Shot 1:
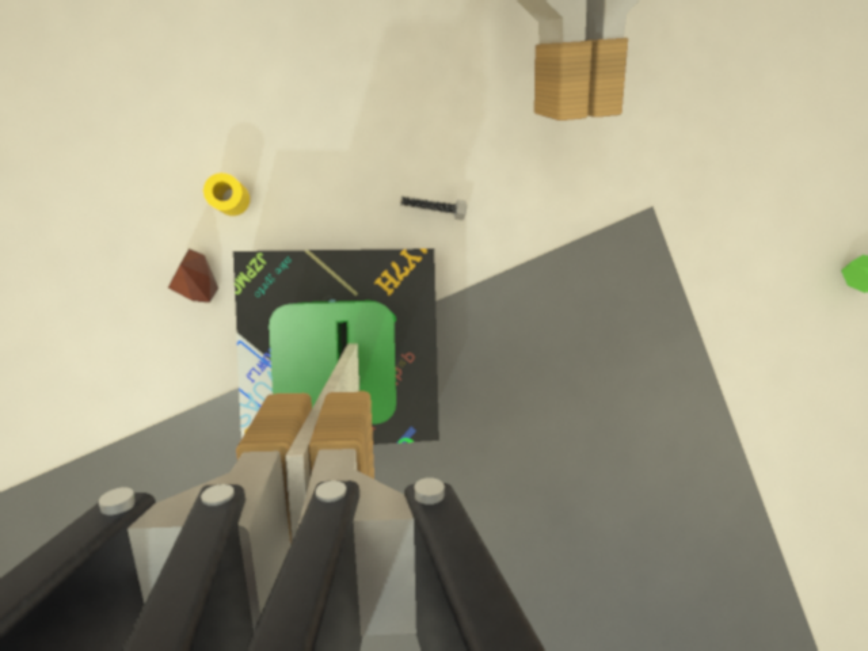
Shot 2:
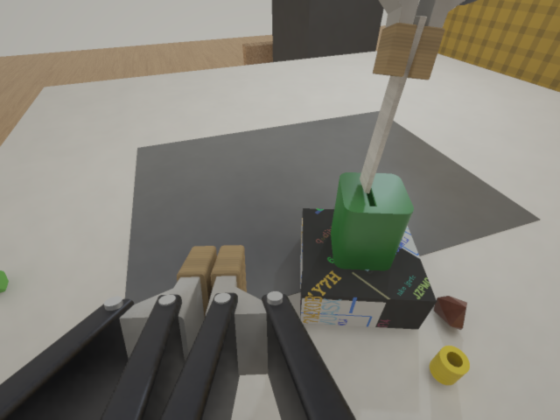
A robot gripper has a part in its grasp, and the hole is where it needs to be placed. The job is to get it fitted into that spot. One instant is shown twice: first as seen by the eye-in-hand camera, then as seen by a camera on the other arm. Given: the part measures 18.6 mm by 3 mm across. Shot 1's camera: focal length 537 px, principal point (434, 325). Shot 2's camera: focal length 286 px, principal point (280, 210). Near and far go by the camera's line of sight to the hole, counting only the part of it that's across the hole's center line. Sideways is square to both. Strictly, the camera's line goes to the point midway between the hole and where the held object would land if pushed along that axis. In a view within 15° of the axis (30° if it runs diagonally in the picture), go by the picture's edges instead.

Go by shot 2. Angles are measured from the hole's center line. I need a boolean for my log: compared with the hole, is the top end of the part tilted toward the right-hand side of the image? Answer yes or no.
yes
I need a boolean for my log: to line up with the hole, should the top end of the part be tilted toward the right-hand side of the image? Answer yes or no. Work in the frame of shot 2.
no
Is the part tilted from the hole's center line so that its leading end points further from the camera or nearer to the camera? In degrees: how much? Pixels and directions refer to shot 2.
nearer, 8°
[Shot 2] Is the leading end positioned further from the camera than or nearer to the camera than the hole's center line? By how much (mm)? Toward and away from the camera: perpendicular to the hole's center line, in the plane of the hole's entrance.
further, 6 mm
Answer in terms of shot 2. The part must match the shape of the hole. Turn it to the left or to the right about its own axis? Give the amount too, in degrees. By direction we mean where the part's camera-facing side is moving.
0°
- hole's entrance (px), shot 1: (343, 348)
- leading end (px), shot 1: (353, 369)
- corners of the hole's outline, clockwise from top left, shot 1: (336, 322), (347, 321), (349, 374), (338, 375)
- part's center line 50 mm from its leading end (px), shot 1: (333, 417)
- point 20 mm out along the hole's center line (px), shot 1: (341, 354)
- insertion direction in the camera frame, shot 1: [-0.14, -0.06, 0.99]
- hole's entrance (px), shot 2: (370, 196)
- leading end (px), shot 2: (364, 185)
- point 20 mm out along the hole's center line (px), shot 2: (377, 171)
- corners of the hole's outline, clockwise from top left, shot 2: (365, 187), (370, 187), (376, 206), (370, 205)
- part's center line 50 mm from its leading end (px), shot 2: (387, 111)
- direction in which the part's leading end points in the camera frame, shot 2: [-0.10, 0.81, 0.57]
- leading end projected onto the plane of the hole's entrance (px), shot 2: (363, 189)
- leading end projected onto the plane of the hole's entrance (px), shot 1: (354, 368)
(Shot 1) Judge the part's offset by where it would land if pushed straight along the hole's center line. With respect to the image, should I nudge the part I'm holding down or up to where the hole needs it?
up
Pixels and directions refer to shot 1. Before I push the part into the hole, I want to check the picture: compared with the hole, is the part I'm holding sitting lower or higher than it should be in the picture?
lower
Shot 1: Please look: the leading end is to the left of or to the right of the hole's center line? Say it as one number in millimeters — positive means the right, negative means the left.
4
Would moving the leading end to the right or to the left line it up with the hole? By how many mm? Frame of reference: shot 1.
left, 4 mm
